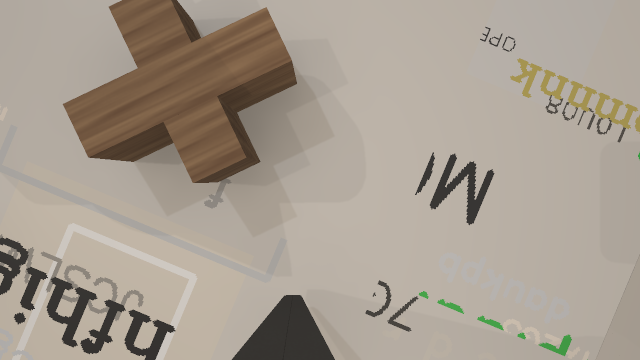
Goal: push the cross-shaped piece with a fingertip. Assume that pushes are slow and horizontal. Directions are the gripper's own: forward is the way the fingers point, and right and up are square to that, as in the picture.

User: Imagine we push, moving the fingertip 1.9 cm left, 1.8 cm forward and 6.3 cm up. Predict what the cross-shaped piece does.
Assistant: It slides, and turns counterclockwise by about 5° (seen from above).

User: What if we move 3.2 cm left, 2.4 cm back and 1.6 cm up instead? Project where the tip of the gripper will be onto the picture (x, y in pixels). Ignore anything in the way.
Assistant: (182, 301)
